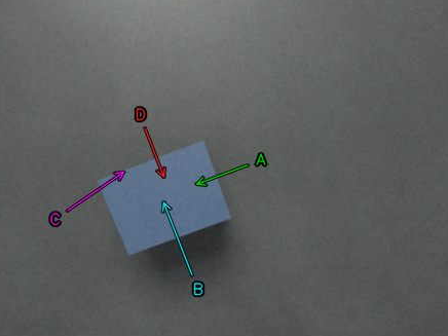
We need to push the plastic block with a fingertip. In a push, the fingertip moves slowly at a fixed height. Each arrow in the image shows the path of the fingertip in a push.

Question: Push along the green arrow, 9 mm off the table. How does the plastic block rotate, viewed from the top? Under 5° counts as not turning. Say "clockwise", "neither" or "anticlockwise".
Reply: neither
